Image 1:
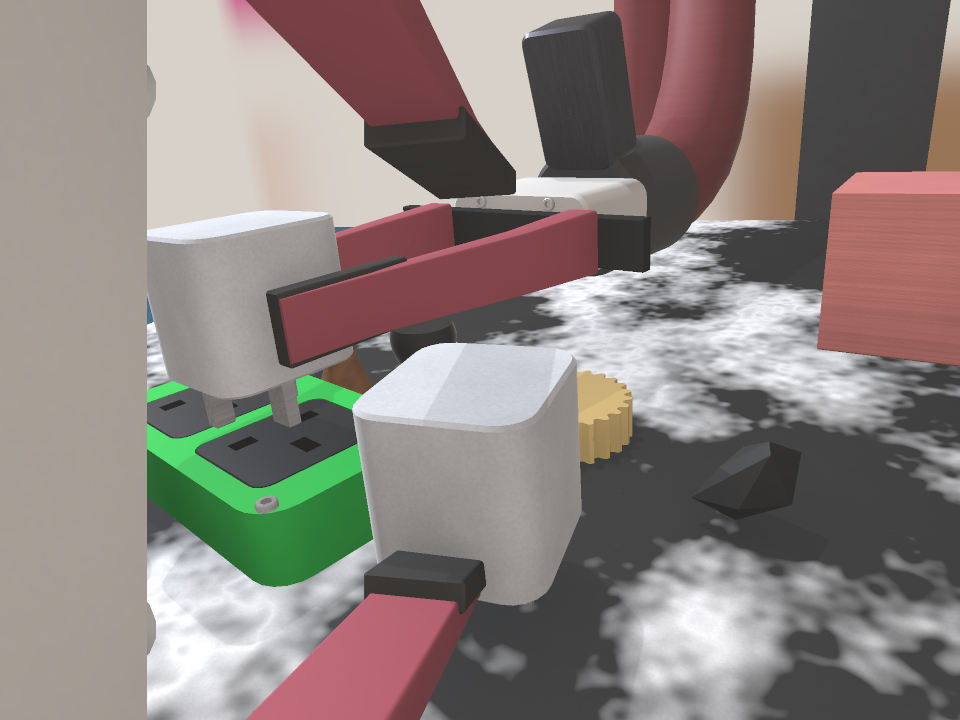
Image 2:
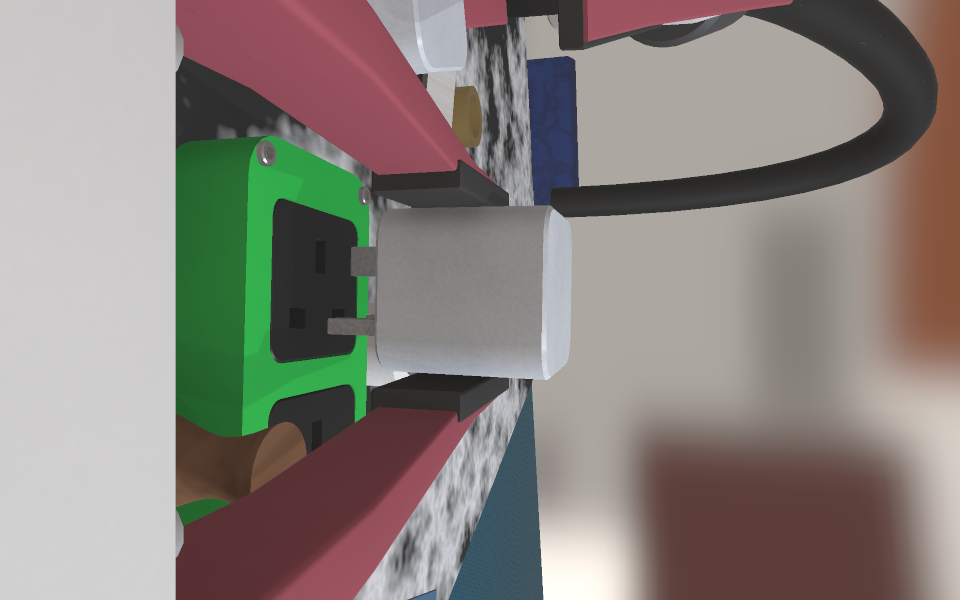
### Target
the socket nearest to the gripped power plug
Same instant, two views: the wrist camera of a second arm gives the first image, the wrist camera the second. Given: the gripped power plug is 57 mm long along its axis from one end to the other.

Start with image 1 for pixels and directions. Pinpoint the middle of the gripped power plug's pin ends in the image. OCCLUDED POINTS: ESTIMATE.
(273, 417)

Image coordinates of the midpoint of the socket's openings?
(291, 437)

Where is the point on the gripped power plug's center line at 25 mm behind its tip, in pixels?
(257, 337)

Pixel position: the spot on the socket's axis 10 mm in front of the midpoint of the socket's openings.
(285, 407)

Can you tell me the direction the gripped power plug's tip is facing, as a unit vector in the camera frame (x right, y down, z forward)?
[0.08, 0.94, 0.34]

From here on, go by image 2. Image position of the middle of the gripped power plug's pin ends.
(352, 288)

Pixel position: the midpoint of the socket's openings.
(320, 283)

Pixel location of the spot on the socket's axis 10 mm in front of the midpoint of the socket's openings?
(353, 283)

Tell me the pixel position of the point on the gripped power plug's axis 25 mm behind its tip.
(438, 290)

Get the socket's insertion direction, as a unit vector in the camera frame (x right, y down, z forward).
[-0.97, 0.00, 0.26]

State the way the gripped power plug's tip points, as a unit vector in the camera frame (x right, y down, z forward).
[-0.96, -0.02, 0.27]

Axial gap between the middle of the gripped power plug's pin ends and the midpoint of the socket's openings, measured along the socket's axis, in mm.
8 mm

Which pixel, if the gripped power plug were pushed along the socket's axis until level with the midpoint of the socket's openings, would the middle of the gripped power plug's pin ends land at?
(326, 288)

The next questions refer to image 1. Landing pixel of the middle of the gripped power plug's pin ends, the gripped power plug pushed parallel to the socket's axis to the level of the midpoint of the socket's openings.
(278, 441)

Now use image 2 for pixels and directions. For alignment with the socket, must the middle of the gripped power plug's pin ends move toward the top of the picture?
Yes

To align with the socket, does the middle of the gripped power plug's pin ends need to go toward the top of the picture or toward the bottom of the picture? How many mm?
1 mm up

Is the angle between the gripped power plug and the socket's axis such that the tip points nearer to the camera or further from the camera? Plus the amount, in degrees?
0.9° further

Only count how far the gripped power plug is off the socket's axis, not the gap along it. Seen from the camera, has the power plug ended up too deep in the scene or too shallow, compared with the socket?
Too deep

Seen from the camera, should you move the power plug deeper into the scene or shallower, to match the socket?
Shallower
